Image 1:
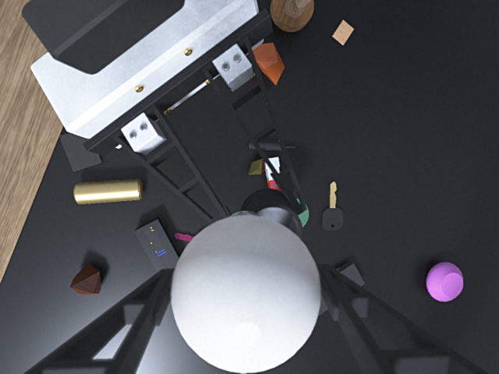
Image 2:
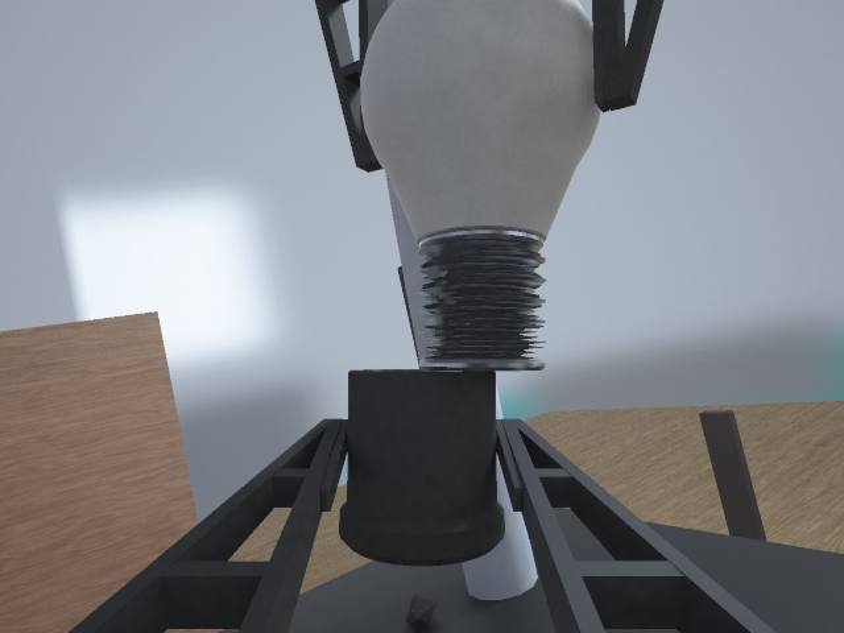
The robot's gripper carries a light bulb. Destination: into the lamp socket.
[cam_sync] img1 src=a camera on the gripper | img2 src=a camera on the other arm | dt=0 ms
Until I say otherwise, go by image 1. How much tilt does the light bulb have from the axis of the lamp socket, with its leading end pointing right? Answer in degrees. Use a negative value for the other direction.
0

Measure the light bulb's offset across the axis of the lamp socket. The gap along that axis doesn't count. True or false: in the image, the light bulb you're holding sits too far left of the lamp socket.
True

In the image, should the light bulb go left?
No

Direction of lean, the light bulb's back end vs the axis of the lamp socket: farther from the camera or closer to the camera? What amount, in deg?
0°

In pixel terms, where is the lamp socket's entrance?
(272, 232)

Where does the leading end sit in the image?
(245, 233)

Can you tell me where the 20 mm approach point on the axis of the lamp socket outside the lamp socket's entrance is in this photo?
(277, 247)

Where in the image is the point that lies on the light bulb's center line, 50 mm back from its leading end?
(246, 279)

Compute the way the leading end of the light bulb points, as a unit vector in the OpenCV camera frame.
[-0.02, -0.18, 0.98]

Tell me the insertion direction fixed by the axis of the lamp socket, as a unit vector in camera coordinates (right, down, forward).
[-0.02, -0.18, 0.98]

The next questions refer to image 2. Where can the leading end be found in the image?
(481, 369)

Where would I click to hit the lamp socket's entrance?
(422, 370)

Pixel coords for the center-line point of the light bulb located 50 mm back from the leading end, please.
(479, 127)

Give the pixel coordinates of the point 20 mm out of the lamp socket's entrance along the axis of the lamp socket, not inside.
(422, 277)

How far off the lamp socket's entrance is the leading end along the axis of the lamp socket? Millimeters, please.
0.2 mm

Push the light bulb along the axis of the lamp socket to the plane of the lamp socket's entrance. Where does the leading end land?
(481, 370)

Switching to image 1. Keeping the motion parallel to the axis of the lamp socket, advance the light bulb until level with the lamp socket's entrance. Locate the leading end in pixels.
(245, 233)

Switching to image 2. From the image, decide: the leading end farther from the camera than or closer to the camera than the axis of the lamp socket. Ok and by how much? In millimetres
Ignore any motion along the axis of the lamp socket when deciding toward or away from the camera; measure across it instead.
Closer, 7.2 mm
